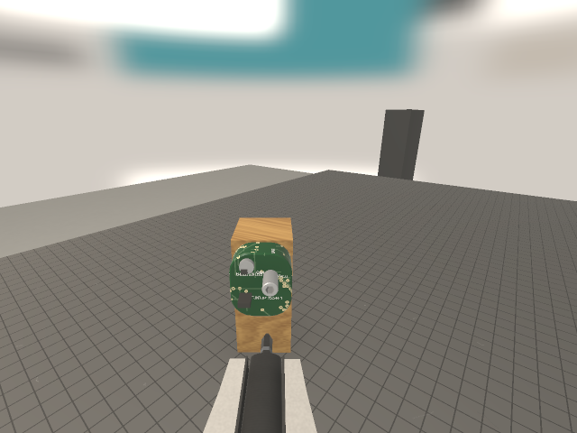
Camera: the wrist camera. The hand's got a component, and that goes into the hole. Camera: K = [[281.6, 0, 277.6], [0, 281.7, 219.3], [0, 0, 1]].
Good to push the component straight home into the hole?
Yes. It's lined up and straight, so push it straight in.

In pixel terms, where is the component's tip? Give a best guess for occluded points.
(267, 335)

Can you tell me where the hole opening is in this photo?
(270, 290)

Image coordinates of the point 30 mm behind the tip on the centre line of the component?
(262, 415)

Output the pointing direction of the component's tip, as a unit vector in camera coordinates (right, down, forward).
[0.01, -0.34, 0.94]

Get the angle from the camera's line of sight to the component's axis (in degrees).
42 deg

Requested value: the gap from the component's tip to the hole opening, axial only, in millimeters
29.2 mm

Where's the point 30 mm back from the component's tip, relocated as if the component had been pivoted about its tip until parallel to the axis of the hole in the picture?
(262, 415)

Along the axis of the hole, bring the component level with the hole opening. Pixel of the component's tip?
(270, 290)
